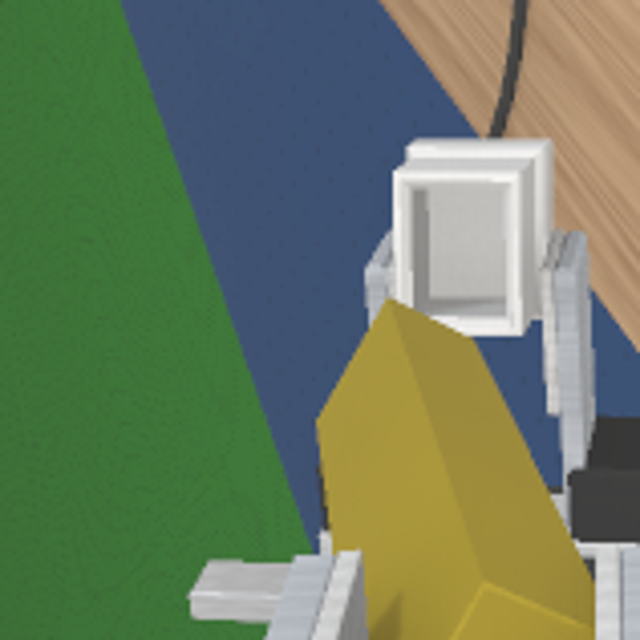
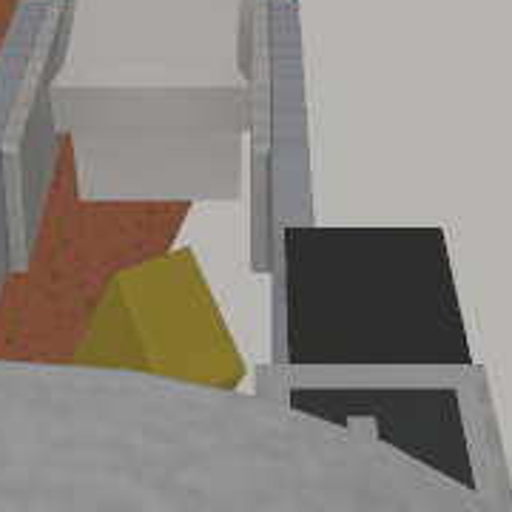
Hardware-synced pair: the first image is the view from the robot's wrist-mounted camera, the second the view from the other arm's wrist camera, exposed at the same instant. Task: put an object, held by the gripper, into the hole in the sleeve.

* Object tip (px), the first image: [395, 378]
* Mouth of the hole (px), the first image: [456, 254]
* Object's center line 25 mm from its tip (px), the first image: [417, 452]
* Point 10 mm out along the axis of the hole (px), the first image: [441, 271]
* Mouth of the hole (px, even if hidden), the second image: [168, 113]
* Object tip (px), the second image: [180, 319]
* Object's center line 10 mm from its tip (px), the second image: [158, 358]
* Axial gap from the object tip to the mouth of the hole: 32 mm
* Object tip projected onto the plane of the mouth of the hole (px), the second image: [171, 173]
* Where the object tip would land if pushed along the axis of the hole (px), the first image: [450, 310]
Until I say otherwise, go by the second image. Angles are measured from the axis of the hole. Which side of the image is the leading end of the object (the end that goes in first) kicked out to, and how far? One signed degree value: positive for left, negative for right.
-21°
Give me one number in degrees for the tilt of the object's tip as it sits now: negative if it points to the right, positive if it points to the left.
-21°
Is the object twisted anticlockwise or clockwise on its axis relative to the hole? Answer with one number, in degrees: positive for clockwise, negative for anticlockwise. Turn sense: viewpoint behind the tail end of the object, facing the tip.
+31
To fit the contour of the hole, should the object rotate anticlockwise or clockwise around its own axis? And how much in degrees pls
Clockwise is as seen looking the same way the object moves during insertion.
31° anticlockwise
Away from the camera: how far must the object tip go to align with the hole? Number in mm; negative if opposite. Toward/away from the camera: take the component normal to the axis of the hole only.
+9
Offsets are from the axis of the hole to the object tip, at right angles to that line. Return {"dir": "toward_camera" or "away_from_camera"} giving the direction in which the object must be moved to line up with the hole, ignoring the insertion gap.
{"dir": "away_from_camera"}
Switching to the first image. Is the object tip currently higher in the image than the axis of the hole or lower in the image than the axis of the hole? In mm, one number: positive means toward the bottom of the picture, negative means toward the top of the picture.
+9
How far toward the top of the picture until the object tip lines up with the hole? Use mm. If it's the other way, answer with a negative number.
+9
